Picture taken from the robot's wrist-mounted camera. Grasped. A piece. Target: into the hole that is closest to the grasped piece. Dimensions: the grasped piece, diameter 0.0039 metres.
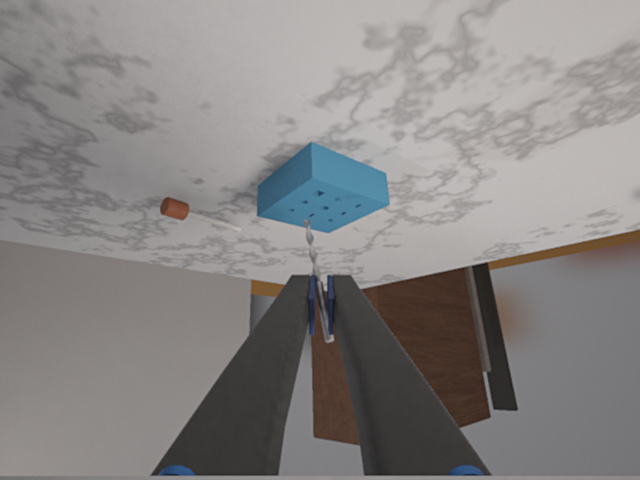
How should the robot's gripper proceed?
Swing the piece's back end 8 degrees to the left and 8 degrees away from the viewer, pivoting on its leading end. Move the piece 1.2 mm to the left and 3.5 mm away from the viewer. Then guide it straight in.

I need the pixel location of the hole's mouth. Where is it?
(303, 202)

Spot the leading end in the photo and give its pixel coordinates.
(306, 220)

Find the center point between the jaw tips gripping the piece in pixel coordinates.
(321, 289)

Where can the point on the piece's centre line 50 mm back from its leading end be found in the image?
(324, 315)

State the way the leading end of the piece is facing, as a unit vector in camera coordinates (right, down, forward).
[-0.18, -0.87, 0.46]

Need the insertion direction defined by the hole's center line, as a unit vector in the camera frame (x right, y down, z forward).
[-0.03, -0.94, 0.35]

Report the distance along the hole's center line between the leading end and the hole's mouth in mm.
12.0 mm

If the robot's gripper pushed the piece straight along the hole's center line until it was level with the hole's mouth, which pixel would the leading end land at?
(306, 199)

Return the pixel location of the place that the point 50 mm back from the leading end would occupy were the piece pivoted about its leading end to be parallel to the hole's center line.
(308, 320)
